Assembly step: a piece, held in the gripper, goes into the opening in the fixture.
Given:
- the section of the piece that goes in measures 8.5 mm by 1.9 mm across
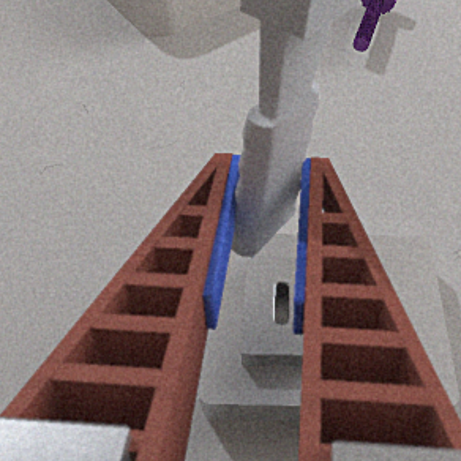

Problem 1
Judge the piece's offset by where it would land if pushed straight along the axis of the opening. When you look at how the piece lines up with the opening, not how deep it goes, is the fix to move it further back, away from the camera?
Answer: No
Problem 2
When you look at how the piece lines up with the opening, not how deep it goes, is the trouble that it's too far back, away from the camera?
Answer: Yes
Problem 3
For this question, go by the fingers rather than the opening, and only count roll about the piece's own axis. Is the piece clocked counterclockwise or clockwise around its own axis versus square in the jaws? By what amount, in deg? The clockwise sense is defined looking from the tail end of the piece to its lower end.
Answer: 30° clockwise
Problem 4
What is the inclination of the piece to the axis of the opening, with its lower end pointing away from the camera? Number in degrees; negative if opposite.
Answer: -6
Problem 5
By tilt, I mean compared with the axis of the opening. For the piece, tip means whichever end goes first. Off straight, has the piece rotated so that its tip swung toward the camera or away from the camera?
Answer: Toward the camera
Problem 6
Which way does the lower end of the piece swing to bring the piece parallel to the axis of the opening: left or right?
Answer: Right
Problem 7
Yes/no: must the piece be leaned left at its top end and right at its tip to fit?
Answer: yes
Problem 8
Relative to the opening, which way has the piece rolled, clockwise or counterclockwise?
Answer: Clockwise
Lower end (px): (260, 244)
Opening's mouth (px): (281, 302)
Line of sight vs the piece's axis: 40°
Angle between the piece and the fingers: 88°
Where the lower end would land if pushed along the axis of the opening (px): (262, 293)
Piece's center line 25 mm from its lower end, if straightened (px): (257, 162)
